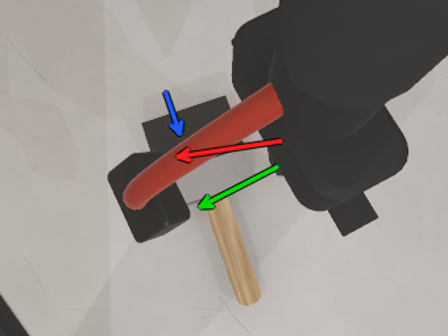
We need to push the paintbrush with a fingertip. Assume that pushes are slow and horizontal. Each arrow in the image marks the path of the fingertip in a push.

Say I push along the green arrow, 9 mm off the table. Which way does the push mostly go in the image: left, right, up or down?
left

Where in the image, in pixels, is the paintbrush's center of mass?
(208, 180)

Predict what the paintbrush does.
It slides, and turns clockwise by about 30° (seen from above).
